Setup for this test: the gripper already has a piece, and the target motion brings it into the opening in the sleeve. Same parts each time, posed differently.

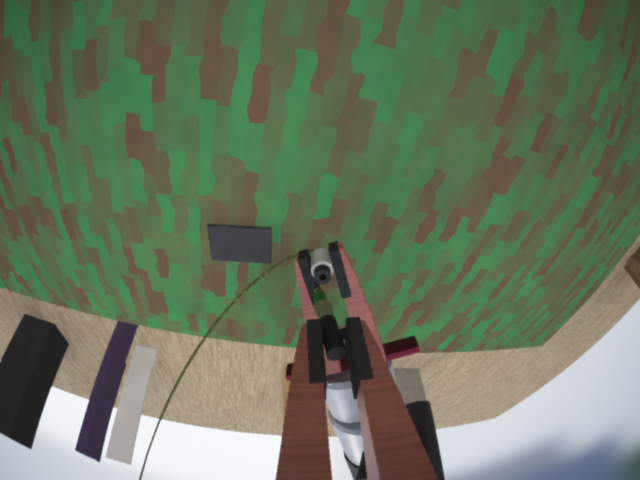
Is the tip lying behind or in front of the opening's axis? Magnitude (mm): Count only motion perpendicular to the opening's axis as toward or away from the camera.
In front, 1.6 mm
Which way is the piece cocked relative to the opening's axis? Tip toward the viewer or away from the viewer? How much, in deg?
Away, 2°
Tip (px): (318, 290)
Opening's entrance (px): (322, 277)

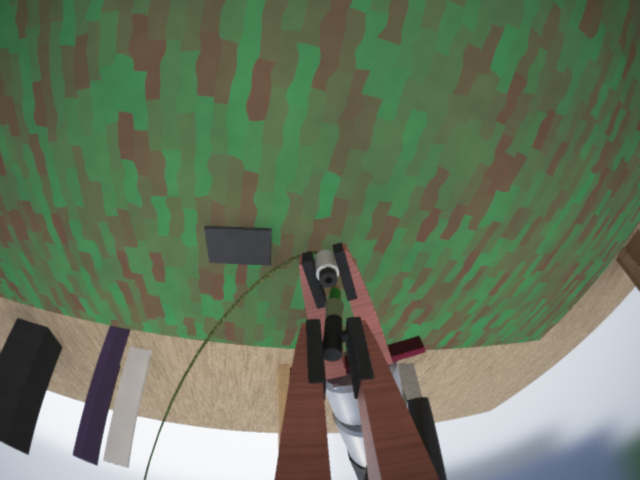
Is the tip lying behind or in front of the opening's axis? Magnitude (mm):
In front, 0.7 mm
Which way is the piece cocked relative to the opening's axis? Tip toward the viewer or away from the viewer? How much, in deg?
Away, 2°
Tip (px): (335, 287)
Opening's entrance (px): (328, 280)

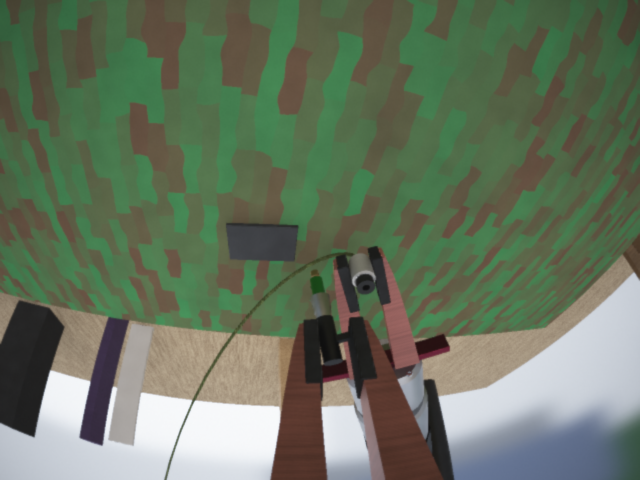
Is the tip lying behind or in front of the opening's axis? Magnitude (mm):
In front, 19.5 mm
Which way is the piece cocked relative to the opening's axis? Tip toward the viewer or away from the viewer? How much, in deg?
Toward, 19°
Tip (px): (314, 271)
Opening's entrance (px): (366, 287)

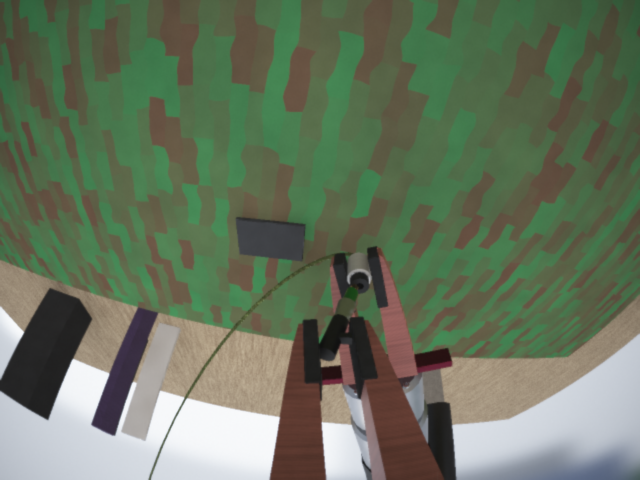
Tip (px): (354, 286)
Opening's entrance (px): (359, 286)

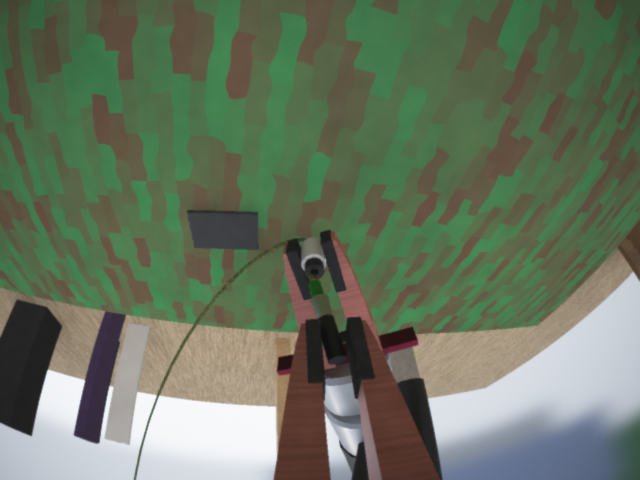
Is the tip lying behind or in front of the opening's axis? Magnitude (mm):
Behind, 0.3 mm
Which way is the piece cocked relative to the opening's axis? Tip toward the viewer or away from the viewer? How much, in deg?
Toward, 12°
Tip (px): (312, 276)
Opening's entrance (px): (314, 272)

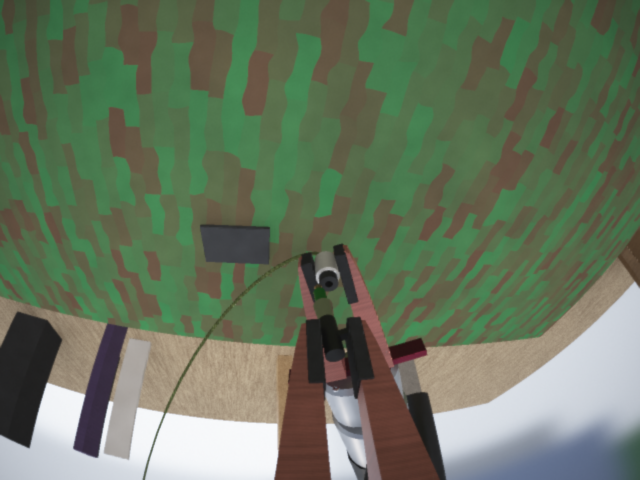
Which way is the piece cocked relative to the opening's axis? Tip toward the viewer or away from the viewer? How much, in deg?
0°
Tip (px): (318, 287)
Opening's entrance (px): (328, 284)
